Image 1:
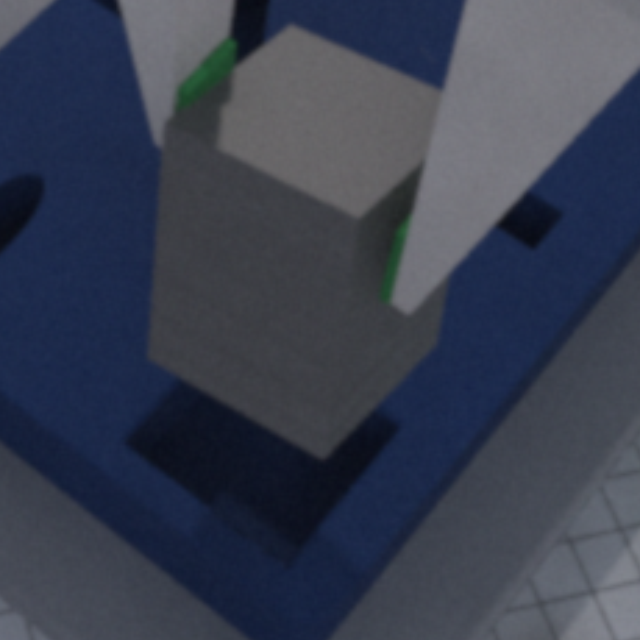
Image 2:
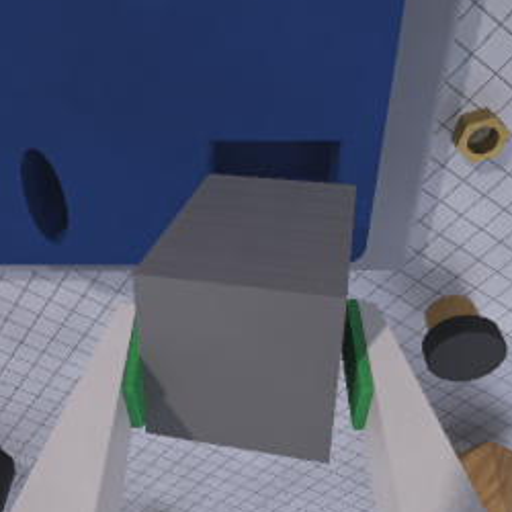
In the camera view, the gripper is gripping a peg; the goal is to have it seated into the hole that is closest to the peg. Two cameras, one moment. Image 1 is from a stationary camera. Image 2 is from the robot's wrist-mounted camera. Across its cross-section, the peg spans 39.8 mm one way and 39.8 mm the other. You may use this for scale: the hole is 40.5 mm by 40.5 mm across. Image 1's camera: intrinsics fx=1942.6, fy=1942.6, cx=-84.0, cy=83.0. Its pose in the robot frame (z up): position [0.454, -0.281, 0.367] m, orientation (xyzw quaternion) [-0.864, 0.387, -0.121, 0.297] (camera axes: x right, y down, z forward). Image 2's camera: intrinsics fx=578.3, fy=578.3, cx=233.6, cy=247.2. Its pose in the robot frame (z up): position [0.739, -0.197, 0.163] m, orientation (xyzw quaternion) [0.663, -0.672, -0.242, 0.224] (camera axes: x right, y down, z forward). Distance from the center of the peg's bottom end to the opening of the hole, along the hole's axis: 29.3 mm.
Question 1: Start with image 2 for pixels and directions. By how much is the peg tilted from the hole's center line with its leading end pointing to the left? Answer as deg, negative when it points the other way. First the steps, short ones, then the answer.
Leading end at (277, 245)
50 mm back along its center line: (242, 349)
If it were straight, that would be at (287, 389)
The difference has a component of 40.8 px to the left
At about 4.71 px/mm, that's 40.8 / 4.71 = 8.7 mm
Its back end leans asin(8.7 / 50) = 10° that way, so its leading end points to the right
Answer: -10
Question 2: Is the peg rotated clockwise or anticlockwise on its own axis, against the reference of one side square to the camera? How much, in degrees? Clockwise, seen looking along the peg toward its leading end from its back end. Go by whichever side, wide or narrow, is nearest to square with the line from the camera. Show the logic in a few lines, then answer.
Across its leading end, its midline runs from (209, 239) to (349, 252)
Square to the camera, that would run from (211, 223) to (345, 268)
So it's rolled about 14° anticlockwise
Answer: Anticlockwise, 14 deg
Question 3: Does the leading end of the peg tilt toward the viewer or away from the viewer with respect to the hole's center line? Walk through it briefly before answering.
Leading end at (277, 245)
50 mm back along its center line: (242, 349)
If it were straight, that would be at (287, 389)
The difference has a component of 33.9 px toward the viewer
At about 3.07 px/mm, that's 33.9 / 3.07 = 11.0 mm
Its back end leans asin(11.0 / 50) = 13° that way, so its leading end points away from the viewer
Answer: Away
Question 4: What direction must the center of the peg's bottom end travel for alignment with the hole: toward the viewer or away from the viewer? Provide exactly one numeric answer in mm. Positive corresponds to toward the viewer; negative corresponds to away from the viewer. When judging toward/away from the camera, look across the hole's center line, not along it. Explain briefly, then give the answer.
Image 2: leading end at (277, 245), hole at (273, 198)
Image 1: leading end at (292, 351), hole at (263, 433)
Let g be the gap along the axis, d the offset away from image 2's camera, and s the offset to the right in image 2
s ≈ 0.4 mm
In image 2 it looks 13.5 mm out along the axis: 0.56 g + 0.83 d = 13.5
In image 1 it looks 16.6 mm out along the axis: 0.48 g - 0.83 d - 0.28 s = 16.6
Solving: g = 29.0 mm, d = -3.3 mm
Answer: -3.3
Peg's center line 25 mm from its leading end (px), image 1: (304, 254)
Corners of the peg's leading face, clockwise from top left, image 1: (147, 358), (264, 255), (436, 345), (323, 460)
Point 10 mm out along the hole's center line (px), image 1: (269, 409)
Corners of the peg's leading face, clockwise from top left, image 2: (208, 173), (356, 185), (342, 313), (210, 297)
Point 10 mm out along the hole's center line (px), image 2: (274, 216)
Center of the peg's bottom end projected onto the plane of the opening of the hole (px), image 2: (274, 189)
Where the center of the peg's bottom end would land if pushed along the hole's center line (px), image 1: (273, 422)
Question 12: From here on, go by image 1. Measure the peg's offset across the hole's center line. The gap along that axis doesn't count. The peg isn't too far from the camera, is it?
Yes, it is.
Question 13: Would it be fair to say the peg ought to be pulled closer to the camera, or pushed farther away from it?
pulled
